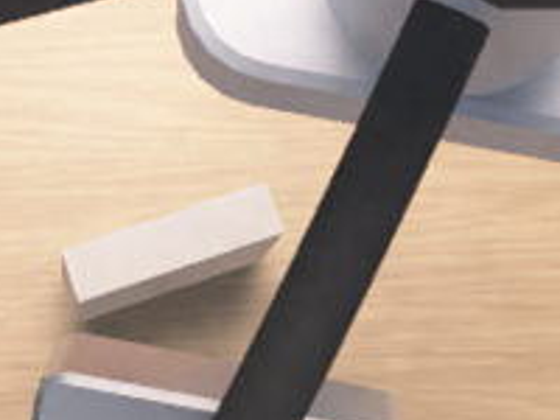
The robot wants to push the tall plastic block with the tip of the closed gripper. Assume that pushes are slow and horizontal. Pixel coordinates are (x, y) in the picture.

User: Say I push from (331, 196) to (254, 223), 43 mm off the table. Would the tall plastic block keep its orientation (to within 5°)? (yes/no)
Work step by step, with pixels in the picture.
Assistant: In the picture, it goes mostly left.
The center of mass is at (167, 255). Projected to the push's height, it's at (168, 251).
The push's line passes through the center of mass.
Pushing left, through the center of mass, slides it with almost no turn.
Answer: yes
